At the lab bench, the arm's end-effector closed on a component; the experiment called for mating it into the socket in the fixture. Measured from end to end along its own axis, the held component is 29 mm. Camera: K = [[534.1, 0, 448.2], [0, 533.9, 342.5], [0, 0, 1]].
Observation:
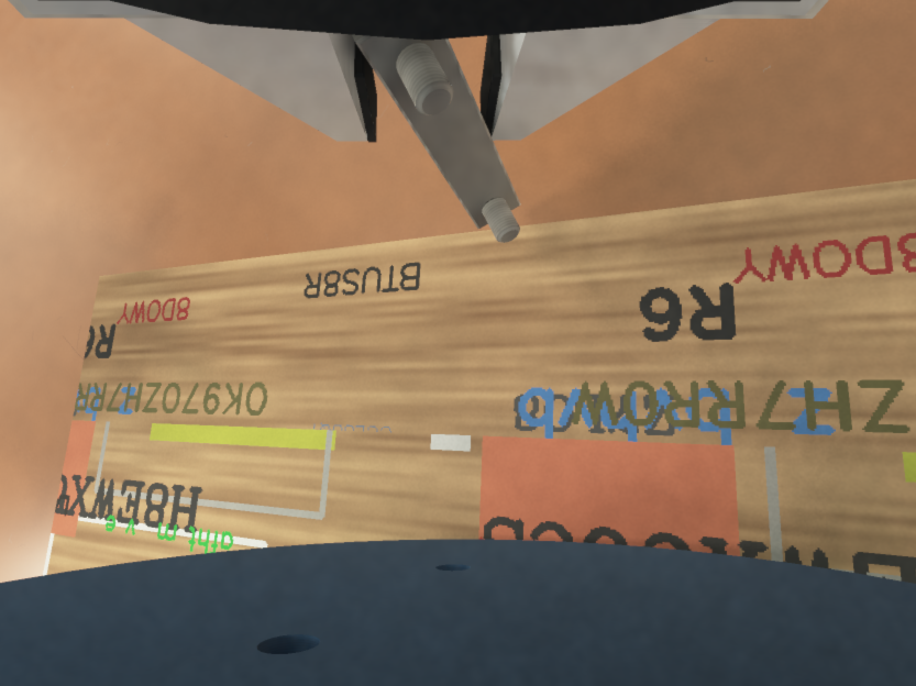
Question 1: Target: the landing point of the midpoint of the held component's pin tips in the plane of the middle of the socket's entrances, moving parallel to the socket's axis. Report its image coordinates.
(492, 588)

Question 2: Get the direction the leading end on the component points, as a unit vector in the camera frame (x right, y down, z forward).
[0.38, 0.86, -0.35]

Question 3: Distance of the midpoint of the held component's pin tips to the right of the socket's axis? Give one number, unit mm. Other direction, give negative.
+12.3

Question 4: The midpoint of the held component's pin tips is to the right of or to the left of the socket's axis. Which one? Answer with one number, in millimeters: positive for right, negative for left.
+12.3

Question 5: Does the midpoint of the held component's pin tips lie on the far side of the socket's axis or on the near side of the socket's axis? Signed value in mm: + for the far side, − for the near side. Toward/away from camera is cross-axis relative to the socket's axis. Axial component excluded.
+3.1

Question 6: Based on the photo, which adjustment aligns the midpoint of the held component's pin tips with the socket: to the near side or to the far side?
Near side

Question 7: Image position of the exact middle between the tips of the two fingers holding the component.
(429, 118)

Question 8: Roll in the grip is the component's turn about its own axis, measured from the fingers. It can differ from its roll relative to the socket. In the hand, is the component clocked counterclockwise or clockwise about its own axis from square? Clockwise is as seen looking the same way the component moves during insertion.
Clockwise

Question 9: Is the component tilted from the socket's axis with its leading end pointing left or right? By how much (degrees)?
Right, 22°

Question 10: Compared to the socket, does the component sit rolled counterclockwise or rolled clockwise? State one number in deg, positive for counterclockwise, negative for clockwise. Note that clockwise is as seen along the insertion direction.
+4

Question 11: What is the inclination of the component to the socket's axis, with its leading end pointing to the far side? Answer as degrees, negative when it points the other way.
-9

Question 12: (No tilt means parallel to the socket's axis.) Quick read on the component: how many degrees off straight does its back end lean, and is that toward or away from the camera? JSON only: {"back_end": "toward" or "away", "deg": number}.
{"back_end": "away", "deg": 9}

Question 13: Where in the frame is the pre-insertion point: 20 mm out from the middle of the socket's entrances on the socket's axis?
(395, 429)

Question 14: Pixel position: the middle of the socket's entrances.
(393, 595)

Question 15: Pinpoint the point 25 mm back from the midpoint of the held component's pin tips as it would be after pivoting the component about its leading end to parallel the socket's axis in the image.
(477, 44)

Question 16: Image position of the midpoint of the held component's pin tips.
(481, 184)

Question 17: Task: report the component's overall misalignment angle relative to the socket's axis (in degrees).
24°
